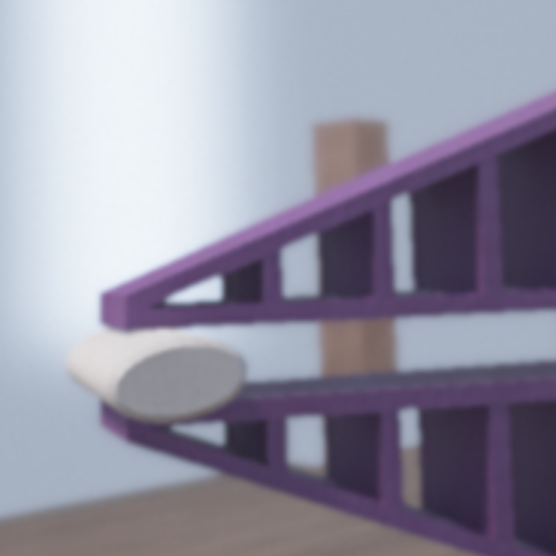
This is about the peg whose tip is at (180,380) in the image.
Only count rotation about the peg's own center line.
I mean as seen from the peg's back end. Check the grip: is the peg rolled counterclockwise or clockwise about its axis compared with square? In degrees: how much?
clockwise, 7.0°
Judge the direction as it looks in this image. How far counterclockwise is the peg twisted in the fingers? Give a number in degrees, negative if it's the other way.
7.0
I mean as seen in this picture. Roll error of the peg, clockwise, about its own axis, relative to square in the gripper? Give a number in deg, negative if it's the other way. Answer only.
-7.0
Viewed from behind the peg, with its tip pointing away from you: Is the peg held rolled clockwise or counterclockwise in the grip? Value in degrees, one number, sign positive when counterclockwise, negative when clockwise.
-7.0
